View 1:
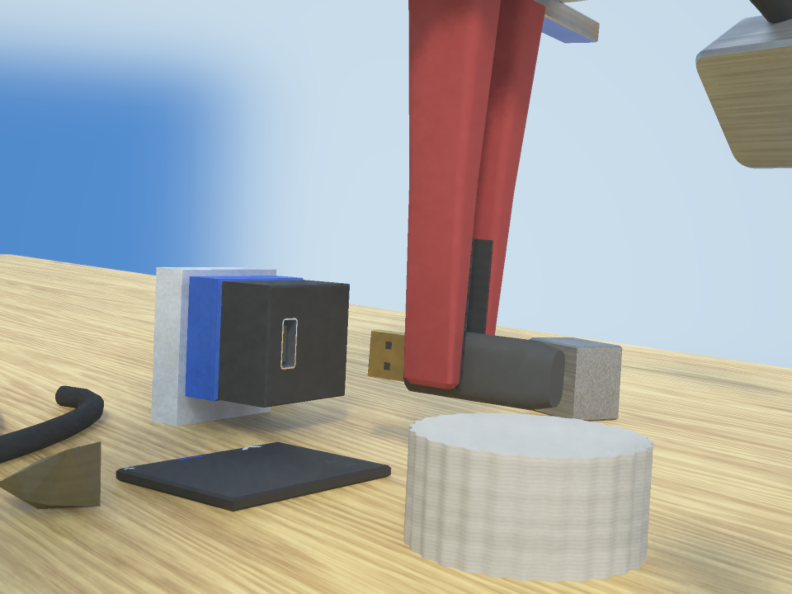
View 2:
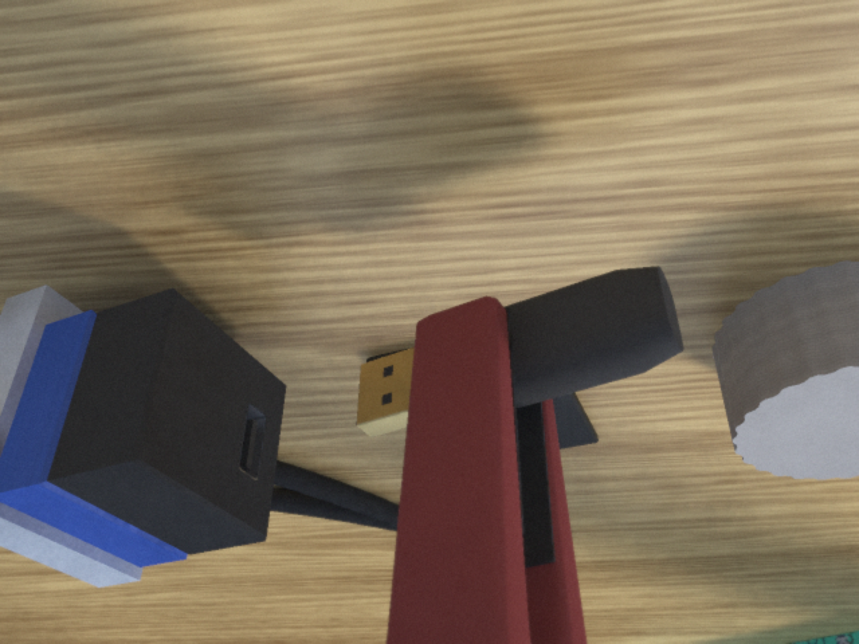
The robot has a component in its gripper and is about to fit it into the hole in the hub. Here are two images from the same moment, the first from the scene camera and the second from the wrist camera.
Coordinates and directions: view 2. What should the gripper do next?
Swing the component's back end 3.1° toward the bottom of the picture and 2.5° further from the camera, pivoting on its tip. Shift the component 2.3 mm toward the bottom of the picture and 3.2 mm further from the camera. Then slide it straight in.
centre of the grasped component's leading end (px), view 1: x=373, y=352
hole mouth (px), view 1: x=289, y=343
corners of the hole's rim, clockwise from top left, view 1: x=283, y=320, x=296, y=319, x=294, y=366, x=281, y=368
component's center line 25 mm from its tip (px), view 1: x=459, y=364
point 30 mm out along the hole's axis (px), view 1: x=379, y=355
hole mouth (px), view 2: x=252, y=440
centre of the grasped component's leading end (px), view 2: x=365, y=400
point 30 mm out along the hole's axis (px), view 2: x=402, y=406
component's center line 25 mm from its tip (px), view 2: x=502, y=358
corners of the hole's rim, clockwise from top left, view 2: x=249, y=403, x=265, y=416, x=256, y=479, x=238, y=467
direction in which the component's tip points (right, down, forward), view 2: [-0.87, 0.29, 0.39]
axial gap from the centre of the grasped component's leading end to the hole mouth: 25.1 mm
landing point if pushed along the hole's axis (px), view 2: x=239, y=430
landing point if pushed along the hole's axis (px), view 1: x=298, y=343
